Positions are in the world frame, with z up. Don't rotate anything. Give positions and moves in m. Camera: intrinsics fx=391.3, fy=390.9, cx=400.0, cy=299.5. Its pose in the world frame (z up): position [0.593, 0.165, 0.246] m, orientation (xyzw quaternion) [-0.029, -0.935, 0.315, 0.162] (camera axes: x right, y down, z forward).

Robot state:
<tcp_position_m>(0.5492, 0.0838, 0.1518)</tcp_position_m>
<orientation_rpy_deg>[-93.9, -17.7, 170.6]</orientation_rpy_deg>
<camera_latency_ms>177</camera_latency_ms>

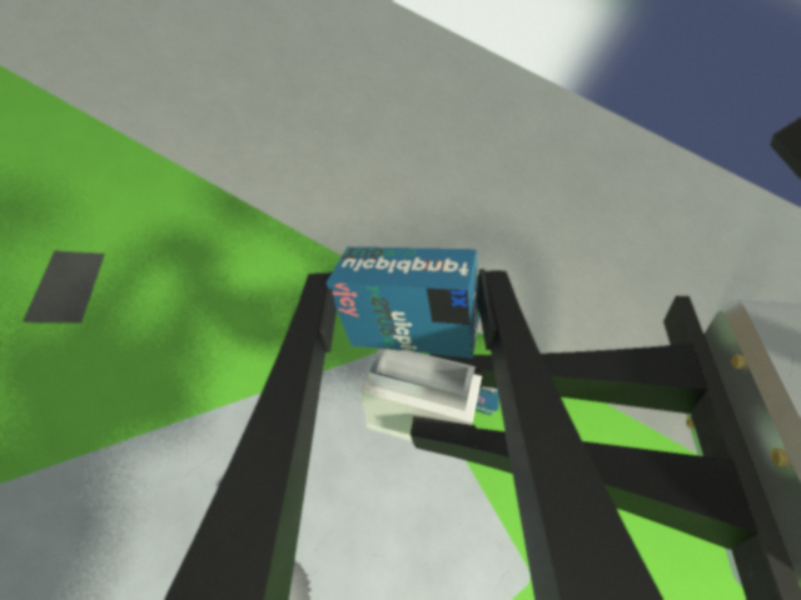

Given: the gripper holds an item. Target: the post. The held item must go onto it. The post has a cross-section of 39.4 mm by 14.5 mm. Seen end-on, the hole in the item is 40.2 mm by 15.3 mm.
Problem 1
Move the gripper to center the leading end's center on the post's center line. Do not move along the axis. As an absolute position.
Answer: (0.5472, 0.0868, 0.1528)
